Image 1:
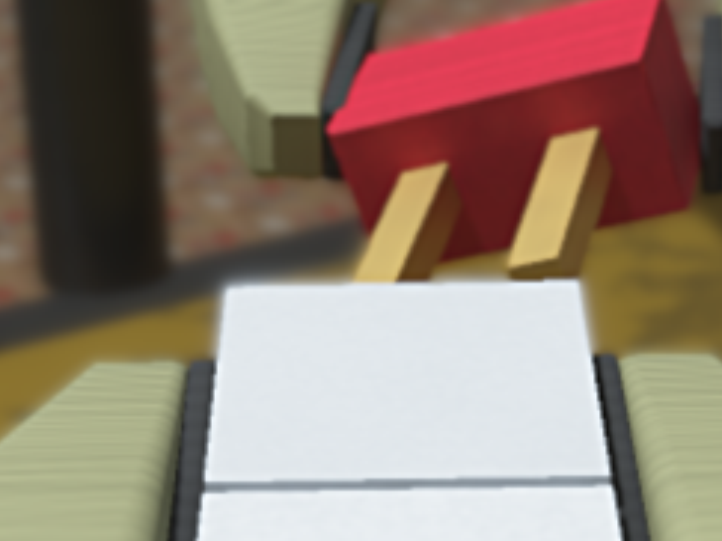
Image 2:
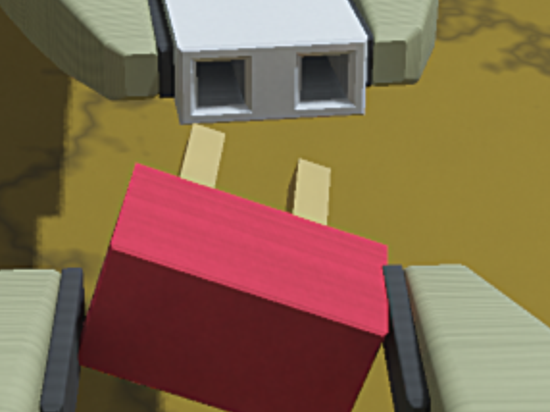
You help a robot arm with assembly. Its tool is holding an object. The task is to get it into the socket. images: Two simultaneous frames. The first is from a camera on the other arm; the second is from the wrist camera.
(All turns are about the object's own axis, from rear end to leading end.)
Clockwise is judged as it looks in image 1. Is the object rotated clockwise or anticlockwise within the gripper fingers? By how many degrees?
18° anticlockwise
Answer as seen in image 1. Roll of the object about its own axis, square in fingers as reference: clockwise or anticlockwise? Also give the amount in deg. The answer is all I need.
18° anticlockwise
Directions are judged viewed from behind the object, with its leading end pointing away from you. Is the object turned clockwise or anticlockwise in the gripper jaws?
Clockwise
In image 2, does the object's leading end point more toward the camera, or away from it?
Away
